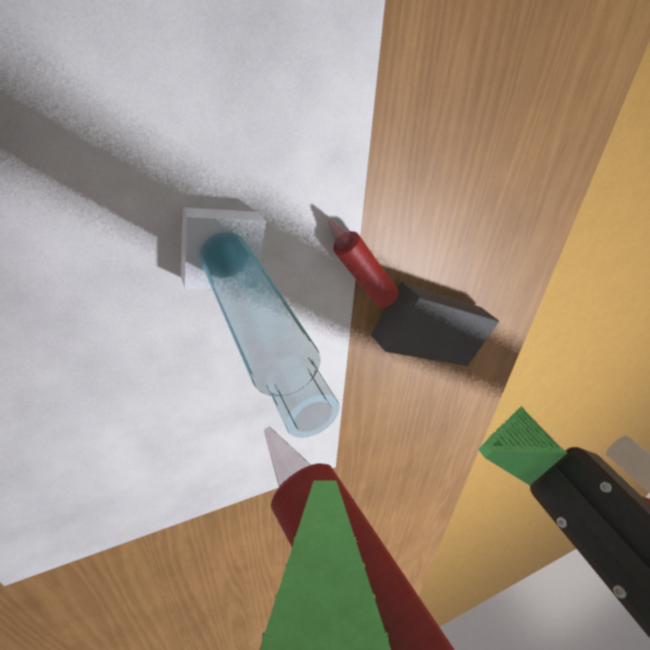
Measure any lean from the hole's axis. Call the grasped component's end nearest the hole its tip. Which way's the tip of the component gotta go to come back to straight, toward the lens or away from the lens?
Away
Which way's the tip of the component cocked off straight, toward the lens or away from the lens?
Toward
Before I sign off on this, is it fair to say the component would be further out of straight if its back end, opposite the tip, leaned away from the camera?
Yes
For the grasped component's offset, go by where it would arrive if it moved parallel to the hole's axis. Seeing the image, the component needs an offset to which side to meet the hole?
The right
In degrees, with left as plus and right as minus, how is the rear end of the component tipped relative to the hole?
-6°
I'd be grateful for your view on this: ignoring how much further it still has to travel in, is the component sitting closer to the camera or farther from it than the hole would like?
closer
